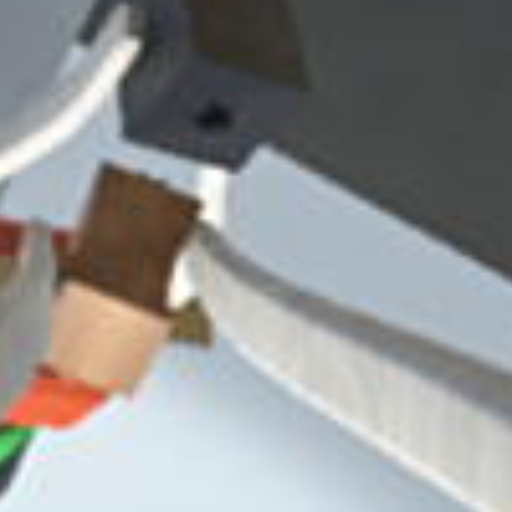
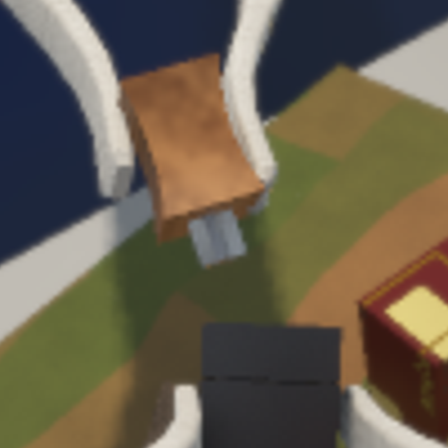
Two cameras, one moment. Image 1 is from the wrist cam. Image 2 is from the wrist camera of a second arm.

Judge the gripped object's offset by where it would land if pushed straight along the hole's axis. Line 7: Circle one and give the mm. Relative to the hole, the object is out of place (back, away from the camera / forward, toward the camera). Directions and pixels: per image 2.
Forward, toward the camera, 7.3 mm
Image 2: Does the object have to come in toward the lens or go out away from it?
out
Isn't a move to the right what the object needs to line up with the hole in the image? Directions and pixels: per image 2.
Yes
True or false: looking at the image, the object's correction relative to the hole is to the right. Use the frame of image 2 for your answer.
True
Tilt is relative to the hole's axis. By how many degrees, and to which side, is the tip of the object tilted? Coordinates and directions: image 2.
21° to the right
